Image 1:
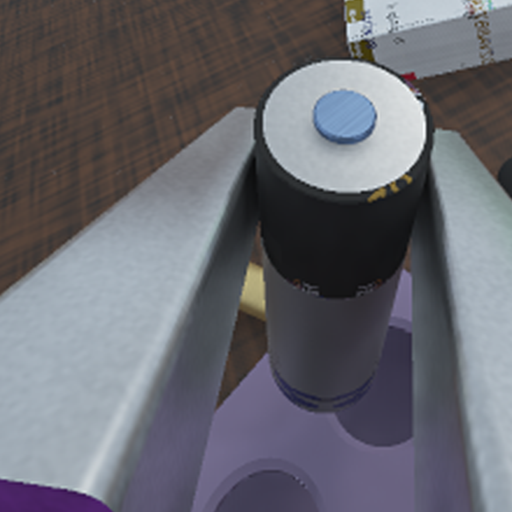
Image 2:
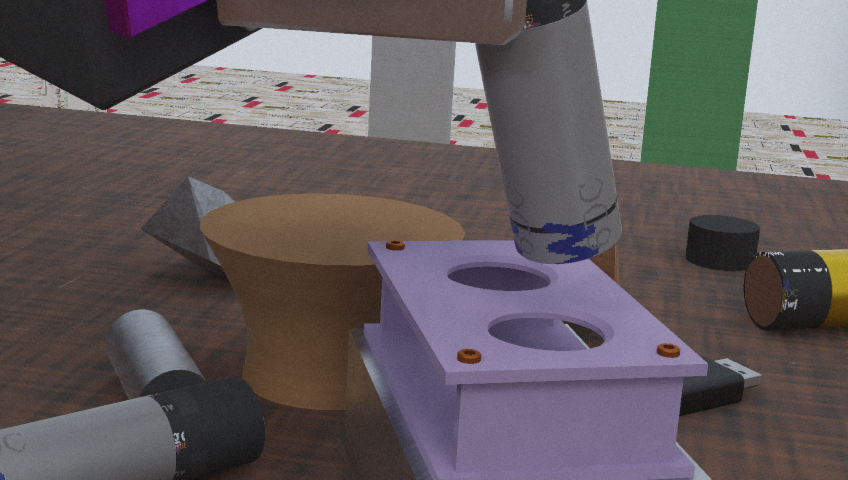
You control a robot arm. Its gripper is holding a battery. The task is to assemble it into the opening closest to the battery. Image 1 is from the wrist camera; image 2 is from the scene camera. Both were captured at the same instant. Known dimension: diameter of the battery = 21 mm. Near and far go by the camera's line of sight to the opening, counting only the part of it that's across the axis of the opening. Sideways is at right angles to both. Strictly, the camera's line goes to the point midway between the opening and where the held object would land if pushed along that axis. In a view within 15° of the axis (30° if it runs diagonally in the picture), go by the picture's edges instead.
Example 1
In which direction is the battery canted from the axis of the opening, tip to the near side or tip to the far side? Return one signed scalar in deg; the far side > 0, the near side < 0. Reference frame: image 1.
14
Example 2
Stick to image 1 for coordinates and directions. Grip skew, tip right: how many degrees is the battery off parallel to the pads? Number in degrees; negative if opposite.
0
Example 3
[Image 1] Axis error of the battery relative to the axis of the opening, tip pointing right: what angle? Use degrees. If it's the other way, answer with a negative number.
-13
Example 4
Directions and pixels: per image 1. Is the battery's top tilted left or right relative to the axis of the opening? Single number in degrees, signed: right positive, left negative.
13
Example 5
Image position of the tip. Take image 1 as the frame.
(323, 350)
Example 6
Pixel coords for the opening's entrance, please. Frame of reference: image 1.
(382, 379)
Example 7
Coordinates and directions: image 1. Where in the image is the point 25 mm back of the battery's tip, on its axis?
(328, 292)
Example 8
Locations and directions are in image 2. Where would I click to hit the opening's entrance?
(546, 326)
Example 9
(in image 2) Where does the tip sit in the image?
(568, 238)
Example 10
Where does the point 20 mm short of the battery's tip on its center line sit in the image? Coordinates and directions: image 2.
(552, 145)
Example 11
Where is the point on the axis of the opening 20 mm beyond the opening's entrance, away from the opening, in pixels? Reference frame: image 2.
(555, 226)
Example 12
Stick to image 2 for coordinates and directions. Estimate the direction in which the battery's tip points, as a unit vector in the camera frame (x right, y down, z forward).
[0.20, 0.87, 0.46]
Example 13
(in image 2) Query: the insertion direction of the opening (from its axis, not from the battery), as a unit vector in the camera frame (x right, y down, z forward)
[-0.06, 0.96, 0.28]
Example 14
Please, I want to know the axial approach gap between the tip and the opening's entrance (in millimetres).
16
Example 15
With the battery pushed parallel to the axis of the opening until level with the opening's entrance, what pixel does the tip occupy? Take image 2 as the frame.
(561, 315)
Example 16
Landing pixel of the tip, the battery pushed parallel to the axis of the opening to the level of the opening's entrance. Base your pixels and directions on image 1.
(345, 388)
